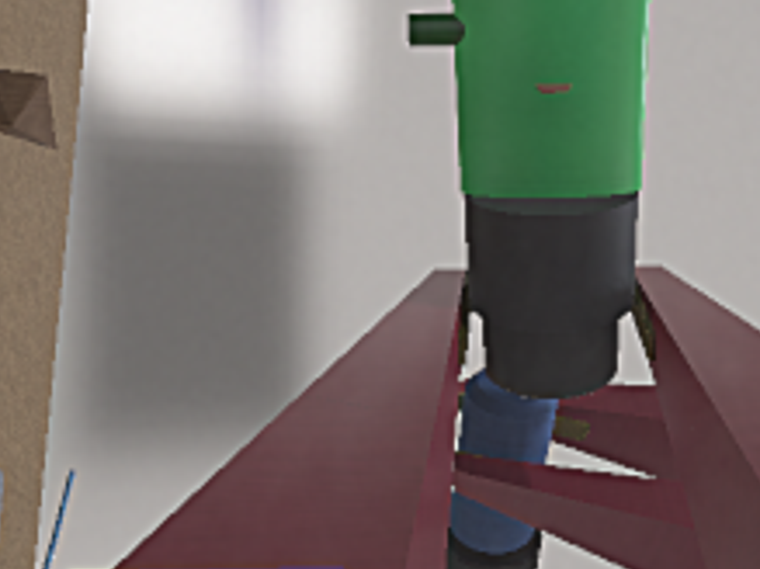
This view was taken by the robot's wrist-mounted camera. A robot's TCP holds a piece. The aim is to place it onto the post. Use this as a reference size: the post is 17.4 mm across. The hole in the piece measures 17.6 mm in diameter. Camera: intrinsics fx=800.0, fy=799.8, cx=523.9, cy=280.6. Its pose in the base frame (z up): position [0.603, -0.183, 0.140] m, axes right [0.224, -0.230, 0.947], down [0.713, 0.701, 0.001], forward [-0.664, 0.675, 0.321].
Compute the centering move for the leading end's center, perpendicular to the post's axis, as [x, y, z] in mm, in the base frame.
[-14.0, 4.8, -0.4]
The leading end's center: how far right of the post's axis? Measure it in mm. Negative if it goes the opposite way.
6
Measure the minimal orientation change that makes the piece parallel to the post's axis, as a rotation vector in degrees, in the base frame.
[-7, 2, 6]
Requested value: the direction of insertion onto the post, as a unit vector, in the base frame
[0.33, 0.94, 0.01]
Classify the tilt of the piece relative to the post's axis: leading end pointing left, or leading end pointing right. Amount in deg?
right, 9°
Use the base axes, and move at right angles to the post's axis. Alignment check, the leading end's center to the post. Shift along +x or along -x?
-x
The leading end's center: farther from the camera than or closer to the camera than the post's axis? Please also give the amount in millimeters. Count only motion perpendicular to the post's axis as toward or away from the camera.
closer, 14 mm
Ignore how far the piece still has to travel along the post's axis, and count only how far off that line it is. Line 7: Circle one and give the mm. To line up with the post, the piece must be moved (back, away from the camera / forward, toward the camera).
Back, away from the camera, 14 mm
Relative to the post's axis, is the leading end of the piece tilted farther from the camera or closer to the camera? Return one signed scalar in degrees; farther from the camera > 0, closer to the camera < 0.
-3
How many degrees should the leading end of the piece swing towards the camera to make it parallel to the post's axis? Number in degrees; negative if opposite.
-3
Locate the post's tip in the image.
[513, 382]
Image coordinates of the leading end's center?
[550, 366]
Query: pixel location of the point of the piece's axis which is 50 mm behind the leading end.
[551, 46]
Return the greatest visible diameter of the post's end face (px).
72 px
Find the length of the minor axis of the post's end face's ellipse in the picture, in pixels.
39 px
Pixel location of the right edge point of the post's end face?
[548, 388]
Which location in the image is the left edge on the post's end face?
[477, 376]
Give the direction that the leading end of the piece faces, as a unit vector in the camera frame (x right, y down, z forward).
[0.01, 0.93, 0.37]
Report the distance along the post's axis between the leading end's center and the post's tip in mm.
13 mm
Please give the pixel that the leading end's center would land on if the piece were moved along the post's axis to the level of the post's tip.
[539, 430]
